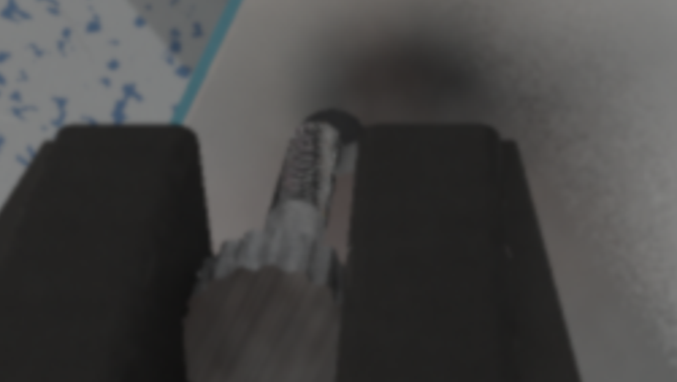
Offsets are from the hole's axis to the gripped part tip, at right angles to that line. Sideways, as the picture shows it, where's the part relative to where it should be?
Too far left
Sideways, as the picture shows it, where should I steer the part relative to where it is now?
Further right
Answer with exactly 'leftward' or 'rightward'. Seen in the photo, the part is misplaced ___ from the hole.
leftward
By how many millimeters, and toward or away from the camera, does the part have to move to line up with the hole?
1 mm away from the camera.
